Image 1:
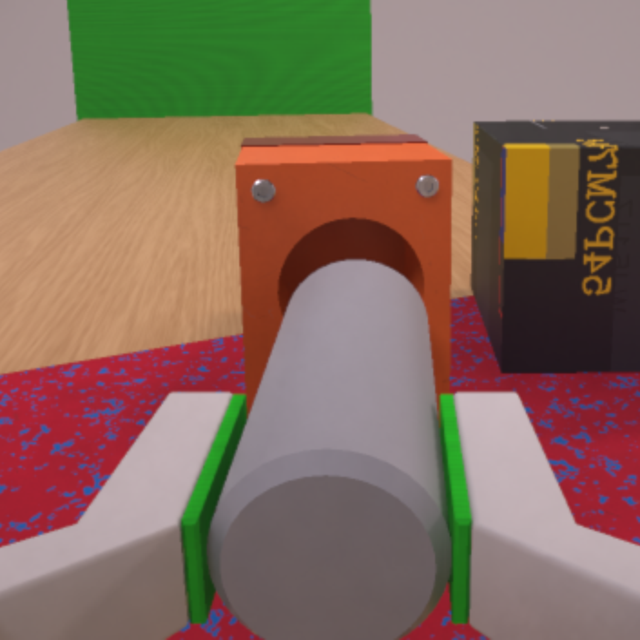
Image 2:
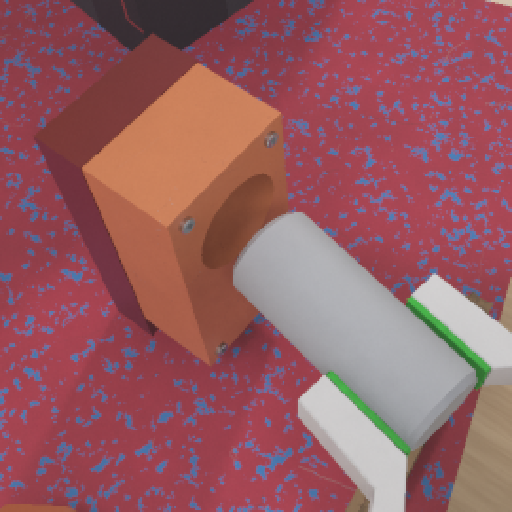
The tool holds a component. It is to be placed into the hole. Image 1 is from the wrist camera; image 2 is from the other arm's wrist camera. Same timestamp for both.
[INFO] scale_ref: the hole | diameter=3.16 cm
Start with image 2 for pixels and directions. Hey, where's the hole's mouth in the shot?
(238, 222)

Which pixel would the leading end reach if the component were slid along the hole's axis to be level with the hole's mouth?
(240, 229)

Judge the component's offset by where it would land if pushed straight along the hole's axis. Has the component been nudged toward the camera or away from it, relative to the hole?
Away from it

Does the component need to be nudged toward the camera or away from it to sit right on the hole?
Toward it

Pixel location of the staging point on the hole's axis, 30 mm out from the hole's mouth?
(322, 277)

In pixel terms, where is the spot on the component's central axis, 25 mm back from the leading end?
(327, 305)

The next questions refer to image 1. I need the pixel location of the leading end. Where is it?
(357, 323)

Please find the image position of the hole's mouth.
(352, 289)

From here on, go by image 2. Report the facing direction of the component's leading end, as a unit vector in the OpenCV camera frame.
[-0.70, -0.64, 0.33]

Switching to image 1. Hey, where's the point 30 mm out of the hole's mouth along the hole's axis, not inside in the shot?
(367, 341)

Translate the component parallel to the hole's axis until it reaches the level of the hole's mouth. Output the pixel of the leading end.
(352, 307)

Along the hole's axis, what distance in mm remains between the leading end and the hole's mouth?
9.7 mm

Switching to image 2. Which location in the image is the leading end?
(266, 246)

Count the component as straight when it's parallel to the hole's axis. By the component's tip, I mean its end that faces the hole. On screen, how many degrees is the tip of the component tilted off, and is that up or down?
9°, up

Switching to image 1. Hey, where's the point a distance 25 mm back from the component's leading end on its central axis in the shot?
(350, 383)

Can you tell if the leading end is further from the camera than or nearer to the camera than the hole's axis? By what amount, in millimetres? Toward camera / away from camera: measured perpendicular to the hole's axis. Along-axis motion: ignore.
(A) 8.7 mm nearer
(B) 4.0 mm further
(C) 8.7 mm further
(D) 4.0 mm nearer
B

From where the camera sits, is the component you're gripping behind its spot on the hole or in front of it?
Behind

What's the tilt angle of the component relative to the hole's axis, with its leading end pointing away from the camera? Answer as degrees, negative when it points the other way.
-1

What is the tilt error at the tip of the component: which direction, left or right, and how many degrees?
Right, 9°
